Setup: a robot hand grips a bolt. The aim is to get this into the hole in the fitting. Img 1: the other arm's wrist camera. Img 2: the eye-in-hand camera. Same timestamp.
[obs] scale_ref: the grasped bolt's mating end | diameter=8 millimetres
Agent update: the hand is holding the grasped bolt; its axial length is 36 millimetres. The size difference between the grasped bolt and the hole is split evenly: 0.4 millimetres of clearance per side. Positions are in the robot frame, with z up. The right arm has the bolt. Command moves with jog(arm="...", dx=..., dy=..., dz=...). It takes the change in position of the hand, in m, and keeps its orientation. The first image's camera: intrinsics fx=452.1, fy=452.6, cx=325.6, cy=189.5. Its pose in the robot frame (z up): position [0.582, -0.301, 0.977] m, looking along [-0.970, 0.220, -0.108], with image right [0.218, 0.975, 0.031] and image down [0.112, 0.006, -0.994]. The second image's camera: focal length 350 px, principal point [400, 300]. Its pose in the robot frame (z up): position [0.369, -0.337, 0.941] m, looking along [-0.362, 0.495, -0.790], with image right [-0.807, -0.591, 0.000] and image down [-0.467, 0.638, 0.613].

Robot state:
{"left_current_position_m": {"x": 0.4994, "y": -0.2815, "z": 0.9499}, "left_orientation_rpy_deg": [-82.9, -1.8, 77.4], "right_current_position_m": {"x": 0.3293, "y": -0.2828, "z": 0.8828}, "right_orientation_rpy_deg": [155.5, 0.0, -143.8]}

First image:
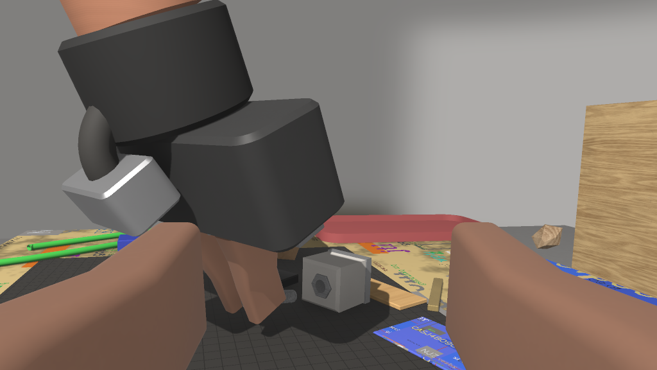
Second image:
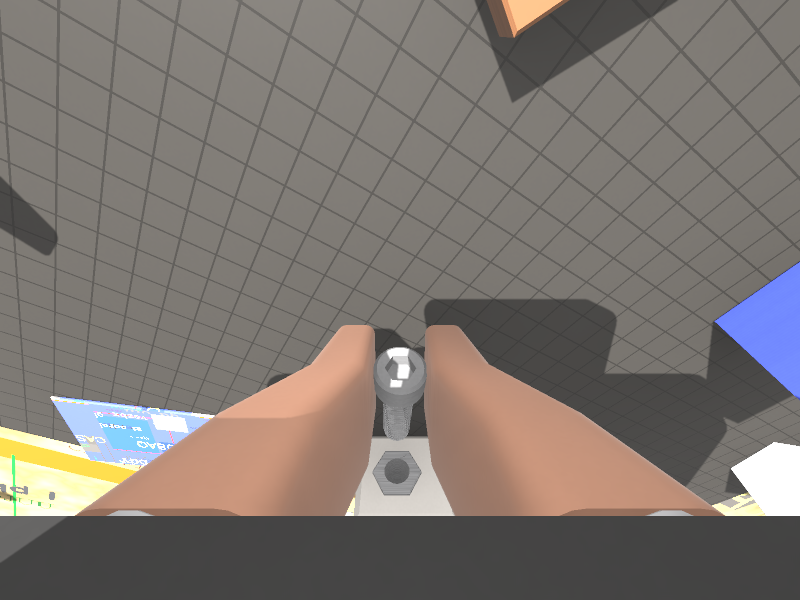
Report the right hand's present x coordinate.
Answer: 0.3293 m
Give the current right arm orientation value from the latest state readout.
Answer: [155.5, 0.0, -143.8]
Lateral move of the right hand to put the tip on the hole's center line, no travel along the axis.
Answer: jog(arm="right", dx=0.0000, dy=0.0000, dz=0.0004)
